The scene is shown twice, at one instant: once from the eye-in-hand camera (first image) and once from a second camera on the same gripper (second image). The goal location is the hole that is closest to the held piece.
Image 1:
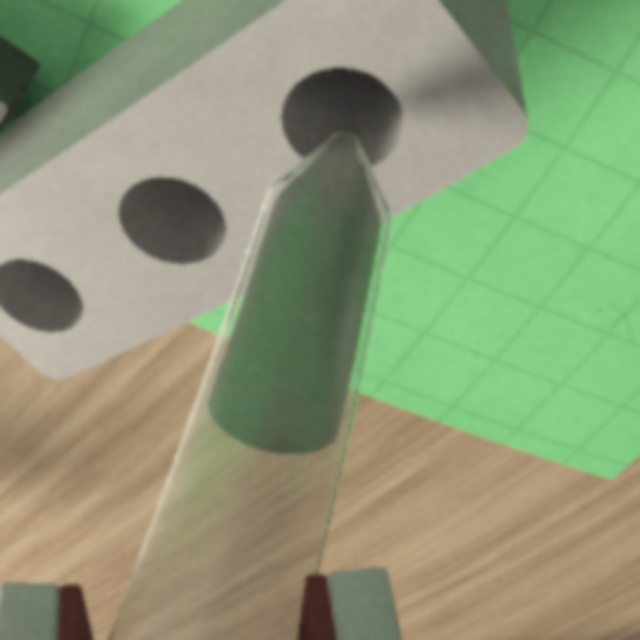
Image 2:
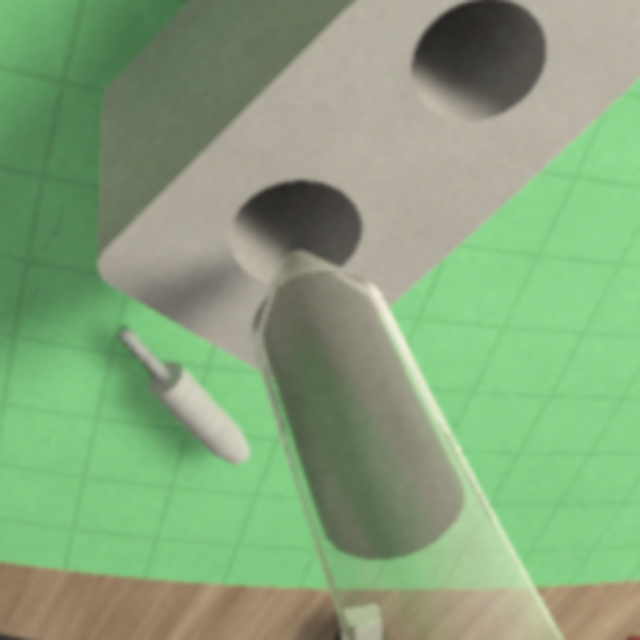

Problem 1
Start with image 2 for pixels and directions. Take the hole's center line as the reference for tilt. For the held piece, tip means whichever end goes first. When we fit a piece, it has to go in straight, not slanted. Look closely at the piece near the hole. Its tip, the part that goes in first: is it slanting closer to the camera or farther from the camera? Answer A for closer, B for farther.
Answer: B
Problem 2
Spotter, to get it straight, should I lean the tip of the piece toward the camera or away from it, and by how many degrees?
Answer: Toward the camera, 7°
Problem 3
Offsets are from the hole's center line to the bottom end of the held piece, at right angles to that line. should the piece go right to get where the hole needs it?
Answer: yes
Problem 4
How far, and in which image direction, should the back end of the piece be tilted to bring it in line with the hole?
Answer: 4° to the left
